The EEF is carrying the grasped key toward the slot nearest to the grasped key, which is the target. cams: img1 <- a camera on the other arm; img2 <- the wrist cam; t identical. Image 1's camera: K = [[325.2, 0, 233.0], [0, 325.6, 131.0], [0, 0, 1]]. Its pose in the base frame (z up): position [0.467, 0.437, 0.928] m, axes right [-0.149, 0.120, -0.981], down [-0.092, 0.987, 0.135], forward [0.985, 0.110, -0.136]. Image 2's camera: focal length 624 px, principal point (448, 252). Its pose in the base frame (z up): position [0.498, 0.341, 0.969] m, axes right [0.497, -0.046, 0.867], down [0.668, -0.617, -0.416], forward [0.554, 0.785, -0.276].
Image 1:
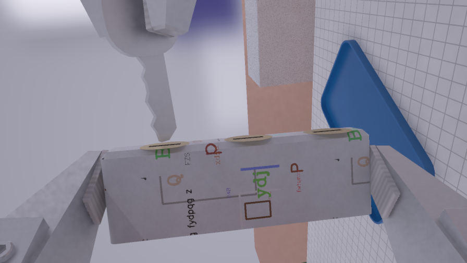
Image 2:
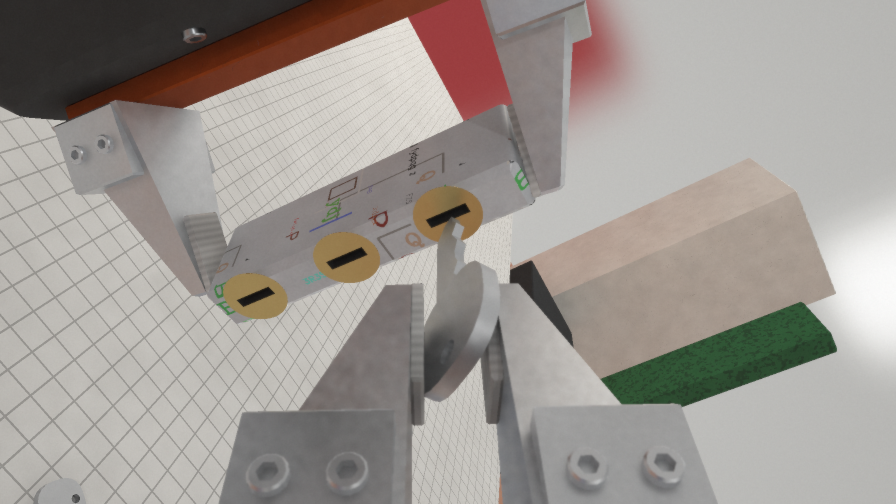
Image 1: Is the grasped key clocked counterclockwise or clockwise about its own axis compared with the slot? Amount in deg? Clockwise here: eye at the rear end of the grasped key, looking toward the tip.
counterclockwise, 32°

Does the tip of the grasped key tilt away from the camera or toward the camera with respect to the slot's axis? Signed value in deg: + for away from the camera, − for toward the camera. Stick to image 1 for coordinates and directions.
7

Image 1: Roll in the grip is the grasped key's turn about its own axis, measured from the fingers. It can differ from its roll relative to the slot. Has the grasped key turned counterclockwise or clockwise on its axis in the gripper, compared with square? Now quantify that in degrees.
clockwise, 30°

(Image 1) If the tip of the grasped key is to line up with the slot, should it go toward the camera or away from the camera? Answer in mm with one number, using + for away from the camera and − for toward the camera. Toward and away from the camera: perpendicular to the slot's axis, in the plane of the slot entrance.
-1.4

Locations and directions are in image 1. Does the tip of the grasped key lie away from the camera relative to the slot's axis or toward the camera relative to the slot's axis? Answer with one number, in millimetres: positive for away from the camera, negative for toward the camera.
1.4
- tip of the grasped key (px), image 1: (164, 140)
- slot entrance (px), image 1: (164, 145)
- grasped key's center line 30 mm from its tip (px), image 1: (144, 38)
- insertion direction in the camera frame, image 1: [0.07, 0.99, 0.10]
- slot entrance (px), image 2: (448, 215)
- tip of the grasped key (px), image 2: (452, 223)
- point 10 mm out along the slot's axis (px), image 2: (448, 245)
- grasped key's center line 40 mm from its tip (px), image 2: (455, 346)
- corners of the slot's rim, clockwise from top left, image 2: (425, 219), (465, 202), (470, 211), (431, 228)
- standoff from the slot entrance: 1.3 mm
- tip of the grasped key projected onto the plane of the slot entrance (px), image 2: (452, 219)
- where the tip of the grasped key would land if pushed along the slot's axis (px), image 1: (164, 144)
